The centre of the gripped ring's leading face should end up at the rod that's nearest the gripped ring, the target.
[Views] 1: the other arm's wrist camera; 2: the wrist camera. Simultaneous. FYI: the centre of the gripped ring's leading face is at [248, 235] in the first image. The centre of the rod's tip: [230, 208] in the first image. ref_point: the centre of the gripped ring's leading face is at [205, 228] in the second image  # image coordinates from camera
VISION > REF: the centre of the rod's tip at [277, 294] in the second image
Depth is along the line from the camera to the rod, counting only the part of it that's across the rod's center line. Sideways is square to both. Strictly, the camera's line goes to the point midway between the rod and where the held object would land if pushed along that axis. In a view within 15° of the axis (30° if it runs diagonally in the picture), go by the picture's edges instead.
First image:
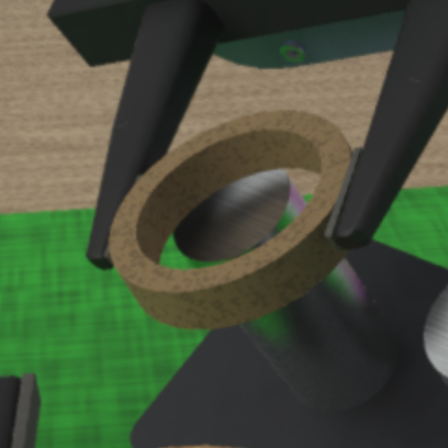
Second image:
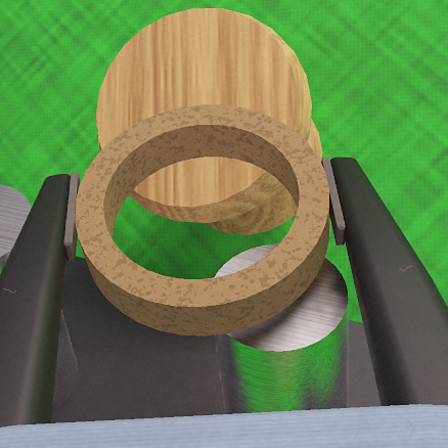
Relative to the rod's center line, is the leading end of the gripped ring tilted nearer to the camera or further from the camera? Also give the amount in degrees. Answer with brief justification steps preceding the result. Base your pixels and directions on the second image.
If it were straight, the gripped ring would be seen about 45° from end-on
It's seen about 37° from end-on
Its rear end leans 45 - 37 = 8° nearer to the camera, so its leading end points further from the camera
Final answer: further, 8°
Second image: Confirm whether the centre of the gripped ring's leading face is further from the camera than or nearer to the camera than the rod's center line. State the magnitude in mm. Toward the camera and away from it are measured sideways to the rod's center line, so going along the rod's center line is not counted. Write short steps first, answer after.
The second image: leading end at [205, 228], rod at [277, 294]
The first image: leading end at [248, 235], rod at [230, 208]
Let g be the gap along the axis, d the offset away from the second image's camera, and s the offset to the right in the second image
s ≈ -11.0 mm
In the second image it looks 12.0 mm out along the axis: 0.65 g + 0.76 d + 0.04 s = 12.0
In the first image it looks -5.3 mm out along the axis: 0.77 g - 0.45 d + 0.45 s = -5.3
Solving: g = 6.1 mm, d = 11.2 mm
Final answer: further, 11.2 mm
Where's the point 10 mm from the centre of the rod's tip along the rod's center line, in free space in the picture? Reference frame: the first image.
[203, 172]
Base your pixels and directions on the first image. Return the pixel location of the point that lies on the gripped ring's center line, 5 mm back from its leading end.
[236, 214]
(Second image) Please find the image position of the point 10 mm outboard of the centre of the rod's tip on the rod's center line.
[274, 253]
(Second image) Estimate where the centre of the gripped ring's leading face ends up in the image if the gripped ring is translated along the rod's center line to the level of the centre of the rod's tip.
[208, 252]
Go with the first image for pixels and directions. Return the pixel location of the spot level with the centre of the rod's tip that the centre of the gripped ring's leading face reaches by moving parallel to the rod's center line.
[265, 257]
